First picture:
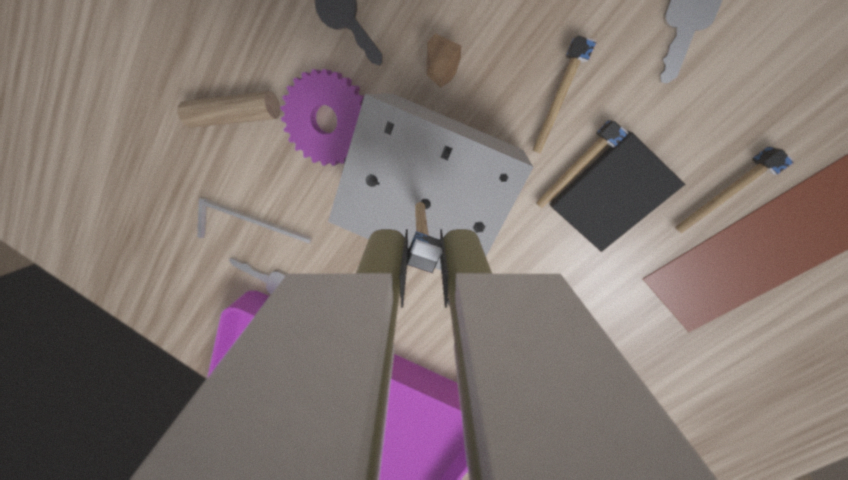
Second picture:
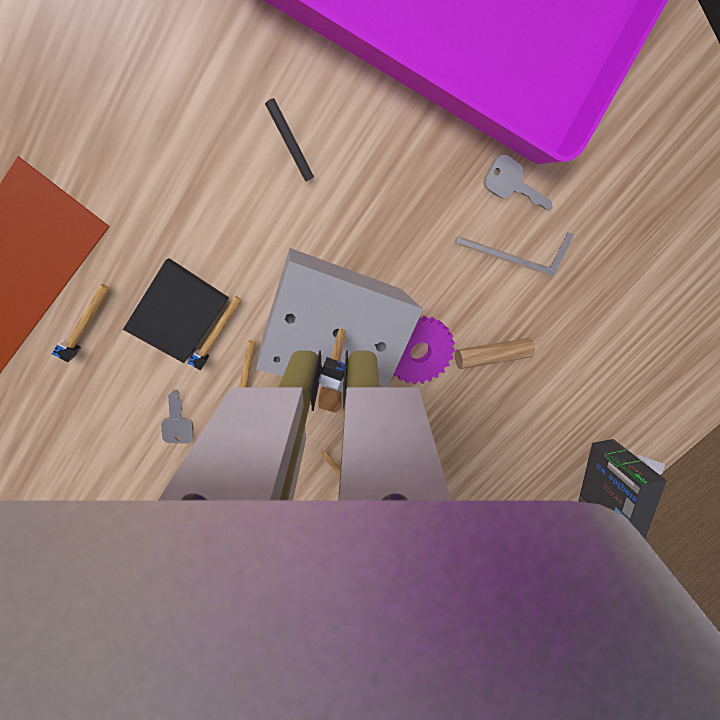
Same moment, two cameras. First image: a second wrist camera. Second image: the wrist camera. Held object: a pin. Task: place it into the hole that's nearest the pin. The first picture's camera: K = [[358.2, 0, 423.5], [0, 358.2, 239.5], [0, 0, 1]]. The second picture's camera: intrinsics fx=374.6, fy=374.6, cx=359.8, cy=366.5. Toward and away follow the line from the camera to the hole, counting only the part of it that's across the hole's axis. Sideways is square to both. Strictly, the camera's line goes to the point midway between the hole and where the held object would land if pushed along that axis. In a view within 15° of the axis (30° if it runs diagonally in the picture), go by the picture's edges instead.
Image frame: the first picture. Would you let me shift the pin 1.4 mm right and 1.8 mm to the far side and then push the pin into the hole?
Not yet. That move goes the wrong way. Tilt the pin's rear end 10° left and 6° to the far side, pivoting on its tip. Shift the pin 1.4 mm right and 1.8 mm to the near side. Then push it straight in.
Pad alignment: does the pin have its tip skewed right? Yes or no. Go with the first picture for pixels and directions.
no
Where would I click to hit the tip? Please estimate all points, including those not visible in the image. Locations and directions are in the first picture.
(419, 207)
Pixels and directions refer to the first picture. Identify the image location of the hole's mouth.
(425, 203)
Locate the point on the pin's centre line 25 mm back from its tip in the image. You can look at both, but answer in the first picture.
(421, 227)
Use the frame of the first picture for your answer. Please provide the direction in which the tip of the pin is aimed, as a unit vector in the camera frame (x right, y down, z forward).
[-0.04, -0.38, 0.92]
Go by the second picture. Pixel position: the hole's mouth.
(337, 333)
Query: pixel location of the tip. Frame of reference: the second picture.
(341, 332)
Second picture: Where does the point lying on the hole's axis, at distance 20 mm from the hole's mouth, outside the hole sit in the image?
(342, 348)
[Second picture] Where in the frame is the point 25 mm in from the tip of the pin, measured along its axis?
(337, 352)
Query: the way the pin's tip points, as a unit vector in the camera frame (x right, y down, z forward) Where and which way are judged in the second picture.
[0.04, -0.43, 0.90]
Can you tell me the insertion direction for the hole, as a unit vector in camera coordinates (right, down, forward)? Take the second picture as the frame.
[-0.16, -0.42, 0.89]
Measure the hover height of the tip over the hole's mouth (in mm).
1.9
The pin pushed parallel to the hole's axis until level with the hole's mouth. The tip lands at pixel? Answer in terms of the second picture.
(341, 331)
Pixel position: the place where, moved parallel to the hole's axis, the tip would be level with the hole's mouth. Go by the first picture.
(420, 205)
